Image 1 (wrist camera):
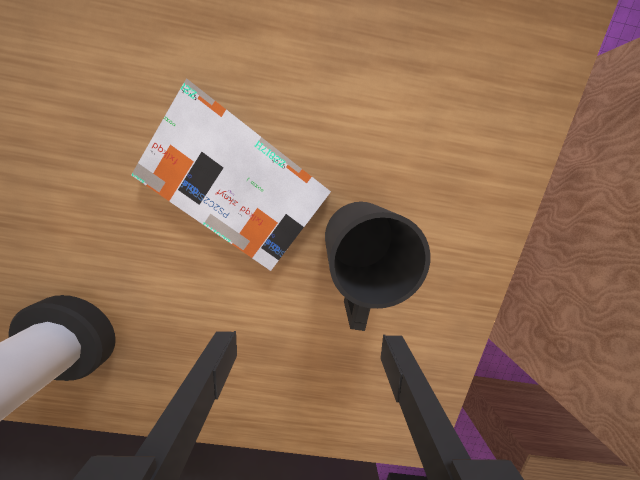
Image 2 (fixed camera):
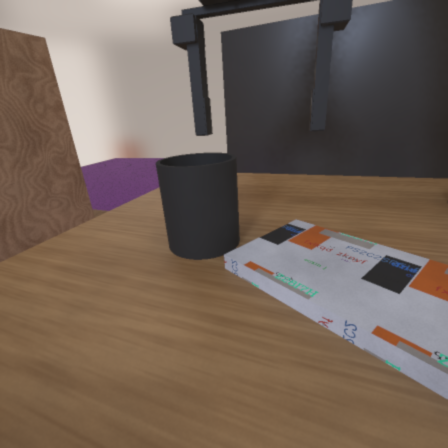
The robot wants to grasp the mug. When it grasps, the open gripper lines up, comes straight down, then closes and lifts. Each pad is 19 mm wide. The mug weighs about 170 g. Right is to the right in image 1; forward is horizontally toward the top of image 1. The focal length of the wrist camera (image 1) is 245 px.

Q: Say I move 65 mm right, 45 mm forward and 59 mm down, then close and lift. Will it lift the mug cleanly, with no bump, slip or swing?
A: No.
